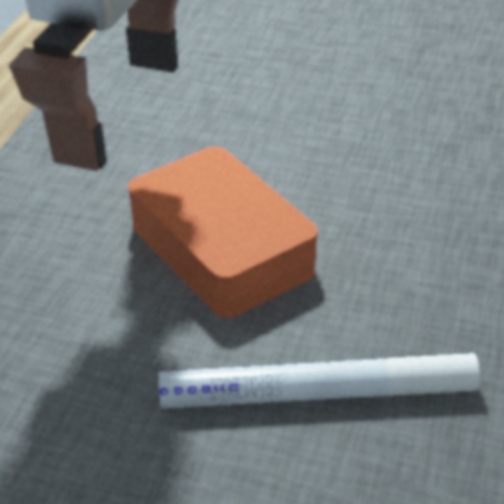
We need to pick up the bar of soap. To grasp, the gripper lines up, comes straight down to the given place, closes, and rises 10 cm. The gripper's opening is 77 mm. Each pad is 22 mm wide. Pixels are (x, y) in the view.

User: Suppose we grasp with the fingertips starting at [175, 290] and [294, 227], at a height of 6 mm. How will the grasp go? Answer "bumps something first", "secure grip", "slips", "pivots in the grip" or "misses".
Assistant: secure grip
